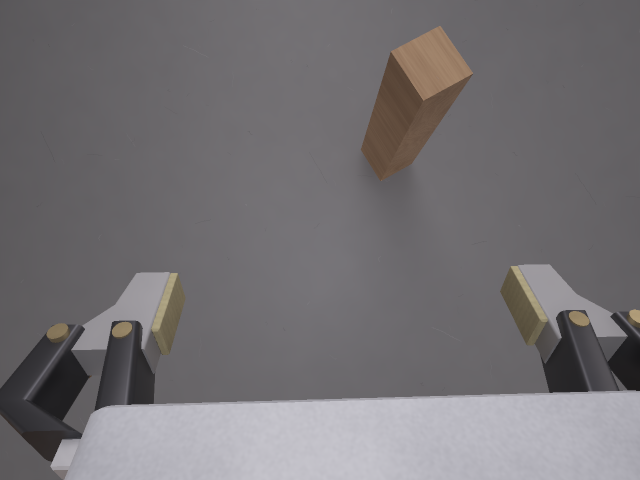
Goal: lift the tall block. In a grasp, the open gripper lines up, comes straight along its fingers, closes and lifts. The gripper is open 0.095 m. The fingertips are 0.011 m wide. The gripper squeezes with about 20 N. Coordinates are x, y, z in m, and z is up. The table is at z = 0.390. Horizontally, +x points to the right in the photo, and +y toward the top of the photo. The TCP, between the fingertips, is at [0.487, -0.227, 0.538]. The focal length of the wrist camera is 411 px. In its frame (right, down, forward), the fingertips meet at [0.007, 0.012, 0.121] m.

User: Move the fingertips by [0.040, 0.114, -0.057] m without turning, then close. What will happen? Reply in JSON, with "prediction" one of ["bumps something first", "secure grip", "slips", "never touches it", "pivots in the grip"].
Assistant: {"prediction": "secure grip"}

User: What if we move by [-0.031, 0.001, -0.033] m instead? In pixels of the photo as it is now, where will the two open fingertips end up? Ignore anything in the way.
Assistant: [126, 287] and [381, 281]

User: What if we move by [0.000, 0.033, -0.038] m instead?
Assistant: [216, 207] and [454, 203]

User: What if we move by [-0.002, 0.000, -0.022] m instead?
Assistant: [195, 289] and [467, 283]

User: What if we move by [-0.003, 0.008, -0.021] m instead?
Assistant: [192, 264] and [465, 259]

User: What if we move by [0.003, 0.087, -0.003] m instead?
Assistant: [207, 25] and [487, 23]

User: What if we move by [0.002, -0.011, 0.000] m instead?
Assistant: [188, 325] and [515, 317]
